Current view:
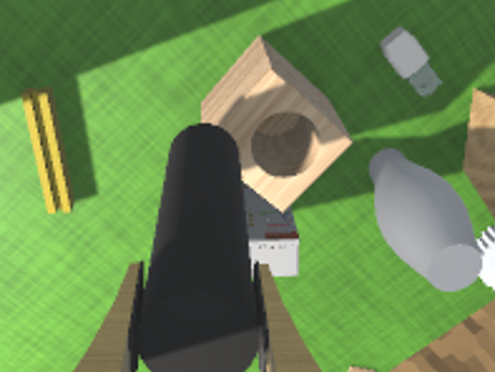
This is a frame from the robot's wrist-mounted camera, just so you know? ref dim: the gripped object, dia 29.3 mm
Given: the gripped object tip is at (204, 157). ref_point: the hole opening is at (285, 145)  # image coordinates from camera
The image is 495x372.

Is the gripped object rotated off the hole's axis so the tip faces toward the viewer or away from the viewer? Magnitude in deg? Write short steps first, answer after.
If it were straight, the gripped object would be seen about 21° from end-on
It's seen about 20° from end-on
Its rear end leans 21 - 20 = 1° toward the viewer, so its tip points away from the viewer
=> Away, 1°
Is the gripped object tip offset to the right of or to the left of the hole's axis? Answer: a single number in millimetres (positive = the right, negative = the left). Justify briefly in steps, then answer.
Tip at (204, 157), hole at (285, 145)
Gap along the axis ≈ 9.0 mm
Pushed straight in, it lands at (204, 149)
Its miss has a component of 81.0 px to the left
Scale that way ≈ 2.35 px/mm
Offset = 81.0 / 2.35 = 34.5 mm
=> -34.5
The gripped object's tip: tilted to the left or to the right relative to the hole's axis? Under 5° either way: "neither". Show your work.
Tip at (204, 157)
50 mm back along its center line: (202, 208)
If it were straight, that would be at (204, 211)
The difference has a component of 1.6 px to the left
At about 2.9 px/mm, that's 1.6 / 2.9 = 0.6 mm
Its rear end leans asin(0.6 / 50) = 1° that way, so its tip points to the right
=> neither
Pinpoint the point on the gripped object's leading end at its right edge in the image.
(239, 151)
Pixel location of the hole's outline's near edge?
(281, 112)
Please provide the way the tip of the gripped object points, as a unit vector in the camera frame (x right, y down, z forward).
[-0.05, -0.48, 0.87]
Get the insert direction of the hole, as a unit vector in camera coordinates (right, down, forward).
[-0.06, -0.50, 0.86]
